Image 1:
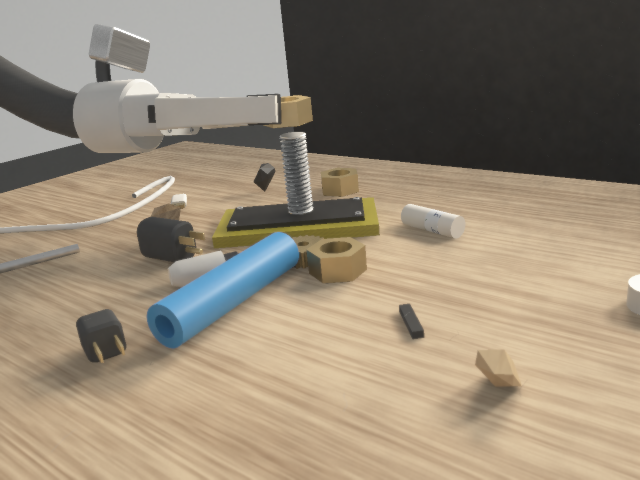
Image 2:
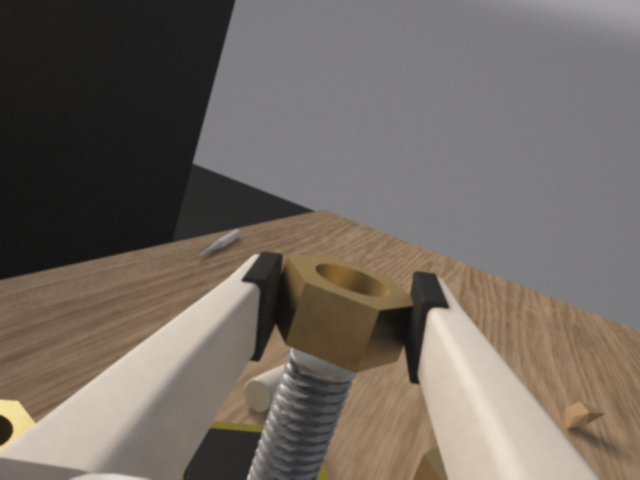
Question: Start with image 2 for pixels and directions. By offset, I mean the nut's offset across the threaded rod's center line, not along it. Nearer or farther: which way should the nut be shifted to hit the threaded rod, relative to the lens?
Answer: Farther
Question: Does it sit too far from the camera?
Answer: No.
